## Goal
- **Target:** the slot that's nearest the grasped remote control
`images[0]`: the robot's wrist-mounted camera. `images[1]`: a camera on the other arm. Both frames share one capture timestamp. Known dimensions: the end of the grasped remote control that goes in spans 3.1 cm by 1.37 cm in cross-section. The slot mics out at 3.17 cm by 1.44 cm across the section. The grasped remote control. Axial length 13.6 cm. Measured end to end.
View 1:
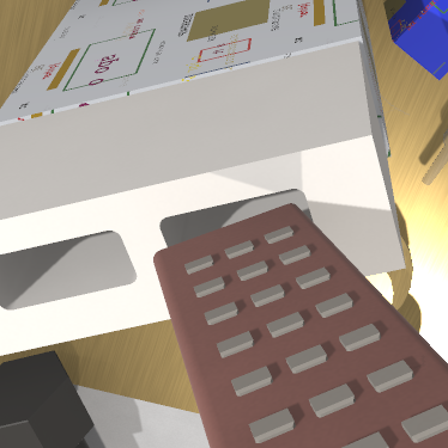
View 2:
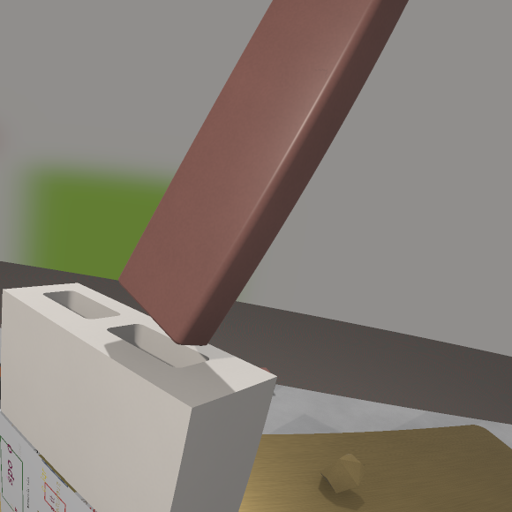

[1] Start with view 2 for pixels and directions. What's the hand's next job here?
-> Tilt the grasped remote control's back end 21° to the left and 5° away from the viewer, pivoting on its tip. Then slide it straight in.
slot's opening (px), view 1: x=238, y=231
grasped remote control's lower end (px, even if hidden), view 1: x=234, y=255
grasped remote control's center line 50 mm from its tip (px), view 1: x=294, y=358
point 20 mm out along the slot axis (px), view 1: x=231, y=288
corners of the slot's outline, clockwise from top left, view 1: x=156, y=219, x=302, y=186, x=319, y=242, x=177, y=273
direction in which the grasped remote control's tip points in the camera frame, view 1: [-0.29, -0.17, 0.94]
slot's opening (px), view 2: x=155, y=343
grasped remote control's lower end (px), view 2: x=160, y=312
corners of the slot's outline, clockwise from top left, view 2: x=103, y=328, x=139, y=323, x=213, y=359, x=176, y=369
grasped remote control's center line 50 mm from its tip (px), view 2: x=251, y=156
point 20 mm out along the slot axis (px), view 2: x=165, y=276
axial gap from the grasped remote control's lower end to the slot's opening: 9.2 mm
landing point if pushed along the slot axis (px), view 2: x=155, y=343
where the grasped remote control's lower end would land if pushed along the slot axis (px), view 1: x=237, y=230
